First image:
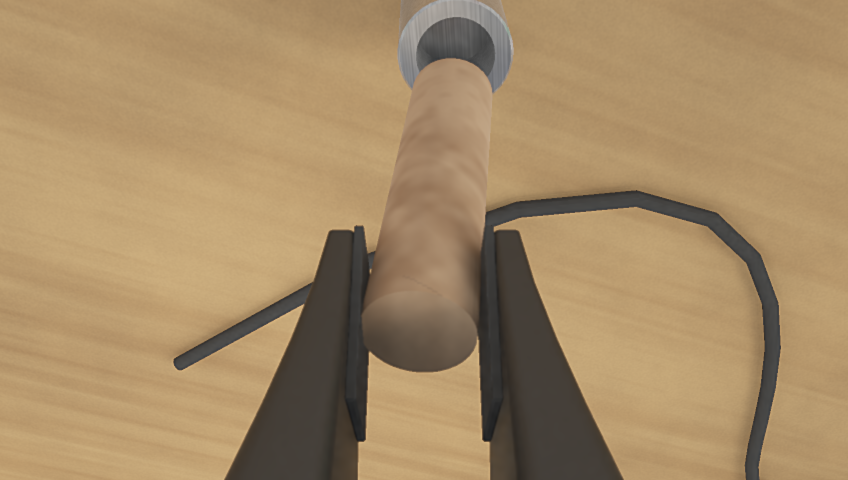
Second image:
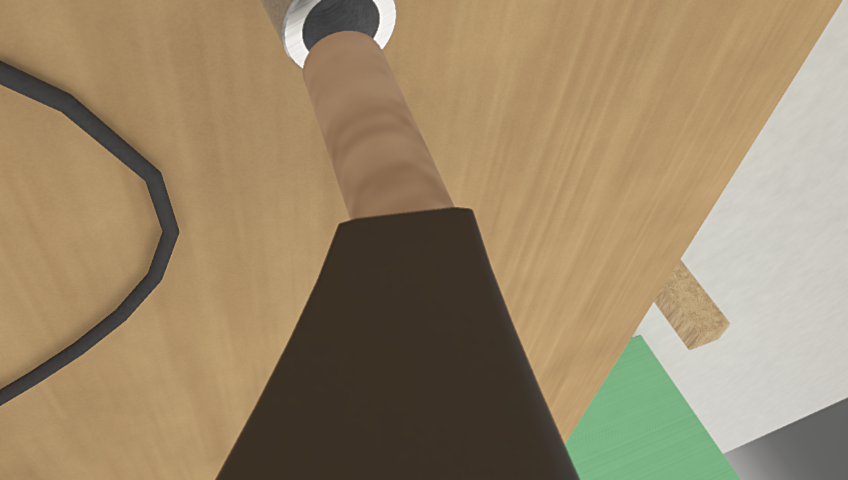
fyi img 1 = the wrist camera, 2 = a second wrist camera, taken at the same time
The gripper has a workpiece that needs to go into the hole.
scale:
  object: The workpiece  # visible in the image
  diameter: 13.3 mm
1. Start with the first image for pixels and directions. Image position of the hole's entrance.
x=455, y=56
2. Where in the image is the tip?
x=452, y=95
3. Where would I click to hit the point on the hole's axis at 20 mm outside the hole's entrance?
x=460, y=105
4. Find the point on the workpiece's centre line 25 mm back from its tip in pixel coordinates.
x=439, y=184
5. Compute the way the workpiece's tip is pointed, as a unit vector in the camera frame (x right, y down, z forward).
[0.10, -0.64, 0.76]
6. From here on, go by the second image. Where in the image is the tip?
x=344, y=67
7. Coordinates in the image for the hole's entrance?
x=341, y=27
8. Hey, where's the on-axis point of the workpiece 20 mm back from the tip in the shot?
x=376, y=150
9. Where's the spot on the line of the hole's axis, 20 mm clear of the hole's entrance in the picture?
x=387, y=105
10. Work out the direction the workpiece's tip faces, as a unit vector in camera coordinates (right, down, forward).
[-0.30, -0.73, 0.62]
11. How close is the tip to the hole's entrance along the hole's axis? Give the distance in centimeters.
0.97 cm
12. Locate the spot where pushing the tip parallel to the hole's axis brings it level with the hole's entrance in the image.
x=323, y=31
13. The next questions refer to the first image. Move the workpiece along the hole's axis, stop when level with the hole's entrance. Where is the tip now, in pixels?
x=450, y=72
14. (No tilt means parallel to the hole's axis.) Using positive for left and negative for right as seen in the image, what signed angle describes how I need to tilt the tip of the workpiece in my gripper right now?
7°
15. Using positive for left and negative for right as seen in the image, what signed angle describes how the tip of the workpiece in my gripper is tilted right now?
-7°
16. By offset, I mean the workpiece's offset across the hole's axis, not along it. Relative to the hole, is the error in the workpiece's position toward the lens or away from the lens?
Away from the lens
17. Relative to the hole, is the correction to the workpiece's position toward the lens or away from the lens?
Toward the lens
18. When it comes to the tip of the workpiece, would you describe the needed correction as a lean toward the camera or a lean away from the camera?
Away
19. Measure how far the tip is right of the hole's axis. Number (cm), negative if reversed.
-0.12
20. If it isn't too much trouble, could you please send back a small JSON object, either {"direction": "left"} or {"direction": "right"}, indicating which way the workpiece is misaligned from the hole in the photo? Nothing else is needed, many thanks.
{"direction": "left"}
